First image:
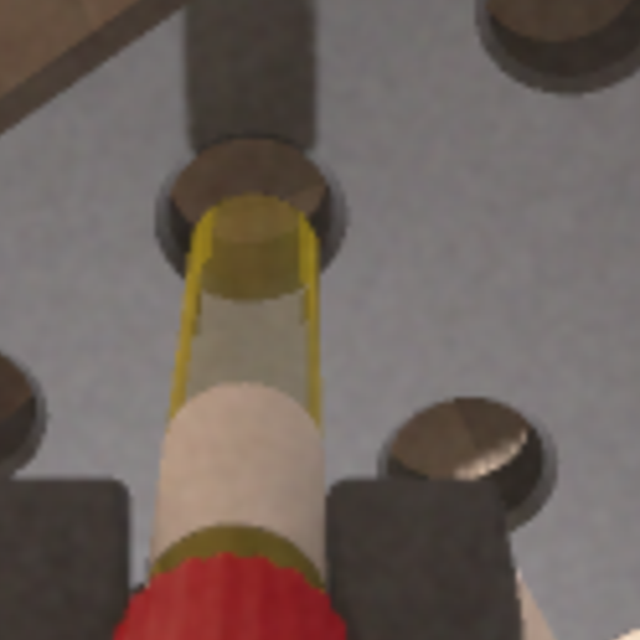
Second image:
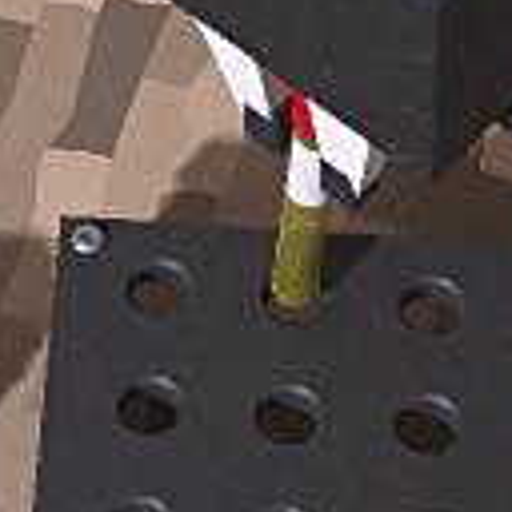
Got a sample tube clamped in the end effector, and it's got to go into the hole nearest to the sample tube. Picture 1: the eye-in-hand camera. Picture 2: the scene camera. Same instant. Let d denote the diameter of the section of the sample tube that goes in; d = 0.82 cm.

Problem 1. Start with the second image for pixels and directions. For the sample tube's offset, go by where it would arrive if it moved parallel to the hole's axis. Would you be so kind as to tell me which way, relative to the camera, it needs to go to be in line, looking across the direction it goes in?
Away from the camera
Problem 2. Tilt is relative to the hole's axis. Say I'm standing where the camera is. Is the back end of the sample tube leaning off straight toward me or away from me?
Away
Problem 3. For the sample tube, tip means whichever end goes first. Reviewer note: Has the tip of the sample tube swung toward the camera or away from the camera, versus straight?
The tip has swung 9° toward the camera.
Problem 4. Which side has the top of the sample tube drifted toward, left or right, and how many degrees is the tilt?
Right, 3°
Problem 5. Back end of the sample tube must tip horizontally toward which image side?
Left
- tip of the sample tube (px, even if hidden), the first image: (254, 248)
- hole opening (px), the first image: (250, 218)
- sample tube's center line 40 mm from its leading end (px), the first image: (237, 564)
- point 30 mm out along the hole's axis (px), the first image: (268, 499)
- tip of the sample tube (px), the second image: (294, 292)
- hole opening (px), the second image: (295, 296)
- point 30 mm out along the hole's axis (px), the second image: (302, 210)
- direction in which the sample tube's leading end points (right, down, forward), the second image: [-0.05, 0.67, 0.74]
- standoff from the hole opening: 2.6 mm
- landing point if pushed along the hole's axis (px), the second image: (293, 299)
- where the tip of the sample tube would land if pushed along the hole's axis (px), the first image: (253, 227)
